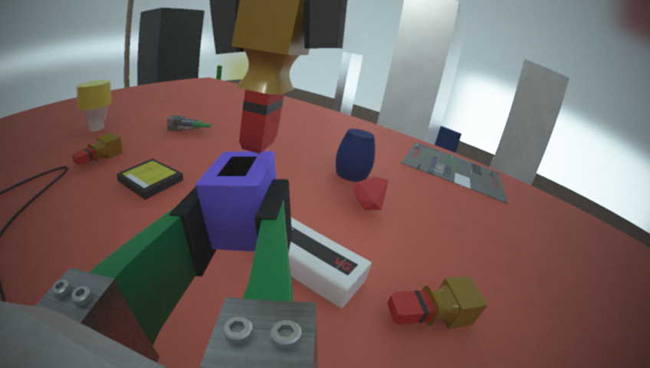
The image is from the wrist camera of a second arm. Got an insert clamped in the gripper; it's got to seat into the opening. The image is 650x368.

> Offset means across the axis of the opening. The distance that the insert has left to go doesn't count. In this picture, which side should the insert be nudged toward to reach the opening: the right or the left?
It should be nudged toward the left.
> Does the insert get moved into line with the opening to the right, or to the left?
left
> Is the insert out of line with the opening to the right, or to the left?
right
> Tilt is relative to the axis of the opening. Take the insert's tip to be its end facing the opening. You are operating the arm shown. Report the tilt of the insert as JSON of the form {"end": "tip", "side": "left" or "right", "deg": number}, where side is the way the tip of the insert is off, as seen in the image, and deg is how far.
{"end": "tip", "side": "left", "deg": 11.5}
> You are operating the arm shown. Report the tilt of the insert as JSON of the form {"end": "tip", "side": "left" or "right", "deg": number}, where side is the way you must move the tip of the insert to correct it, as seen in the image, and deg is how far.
{"end": "tip", "side": "right", "deg": 11.5}
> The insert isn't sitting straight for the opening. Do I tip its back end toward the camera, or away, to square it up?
Away
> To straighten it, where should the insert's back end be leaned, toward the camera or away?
It should be leaned away from the camera.
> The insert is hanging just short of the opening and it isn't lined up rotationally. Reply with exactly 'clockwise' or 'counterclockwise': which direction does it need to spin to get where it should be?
counterclockwise
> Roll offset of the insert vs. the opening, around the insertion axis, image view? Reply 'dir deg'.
cw 10.2
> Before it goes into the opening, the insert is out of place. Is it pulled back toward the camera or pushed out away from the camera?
Pushed out
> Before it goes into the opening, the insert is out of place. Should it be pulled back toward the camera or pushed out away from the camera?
Pulled back
